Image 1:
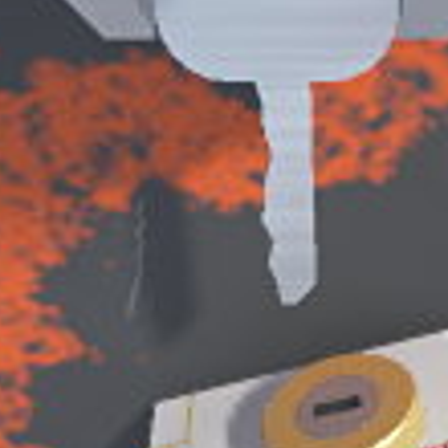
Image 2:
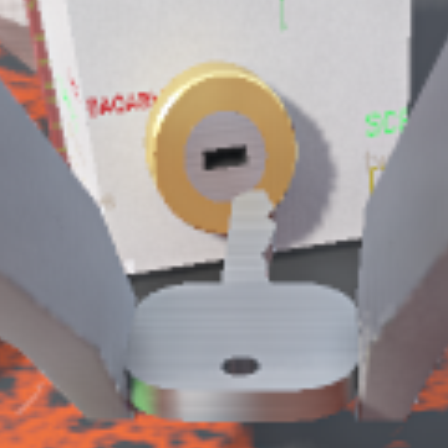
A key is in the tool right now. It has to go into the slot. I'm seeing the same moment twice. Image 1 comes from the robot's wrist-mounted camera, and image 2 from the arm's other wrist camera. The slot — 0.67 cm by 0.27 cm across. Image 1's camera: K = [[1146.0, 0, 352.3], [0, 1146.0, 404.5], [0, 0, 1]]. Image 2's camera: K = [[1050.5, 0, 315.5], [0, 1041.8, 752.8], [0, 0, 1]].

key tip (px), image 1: (290, 296)
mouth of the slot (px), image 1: (337, 406)
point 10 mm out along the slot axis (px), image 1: (315, 351)
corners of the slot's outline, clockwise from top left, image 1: (313, 405), (360, 393), (361, 407), (314, 418)
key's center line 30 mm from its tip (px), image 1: (279, 68)
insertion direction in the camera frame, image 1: [0.28, 0.71, 0.65]
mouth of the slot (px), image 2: (225, 157)
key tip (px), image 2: (258, 199)
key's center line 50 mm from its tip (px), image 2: (240, 386)
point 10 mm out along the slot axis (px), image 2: (241, 181)
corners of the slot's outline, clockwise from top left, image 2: (202, 150), (246, 144), (248, 164), (204, 170)
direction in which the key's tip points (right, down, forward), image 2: [0.00, -0.74, 0.67]
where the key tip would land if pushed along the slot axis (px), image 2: (224, 150)
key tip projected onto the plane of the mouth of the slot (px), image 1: (337, 411)
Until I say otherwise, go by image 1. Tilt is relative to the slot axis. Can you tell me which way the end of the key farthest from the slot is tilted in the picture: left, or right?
Right
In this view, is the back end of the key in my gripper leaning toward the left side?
No
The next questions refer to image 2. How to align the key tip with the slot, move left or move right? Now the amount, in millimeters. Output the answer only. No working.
0.0 mm
